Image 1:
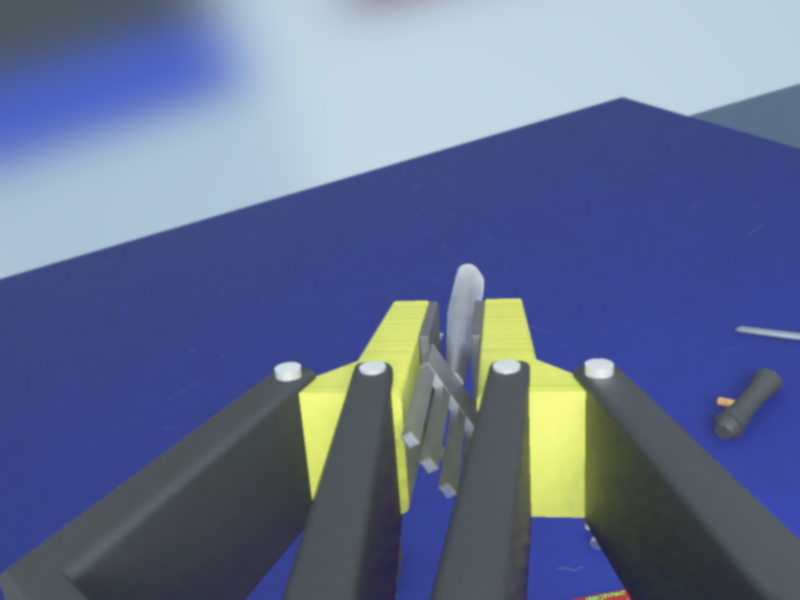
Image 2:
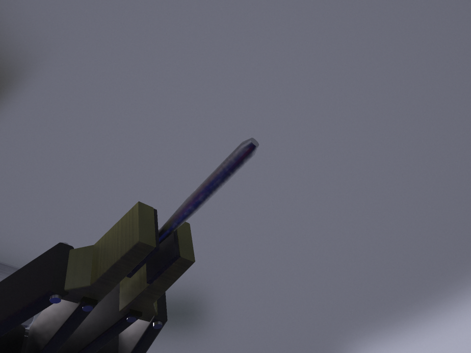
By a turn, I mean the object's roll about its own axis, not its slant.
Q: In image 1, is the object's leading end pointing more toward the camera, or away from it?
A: away
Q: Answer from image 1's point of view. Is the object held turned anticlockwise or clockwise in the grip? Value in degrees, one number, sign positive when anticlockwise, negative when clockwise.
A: 31
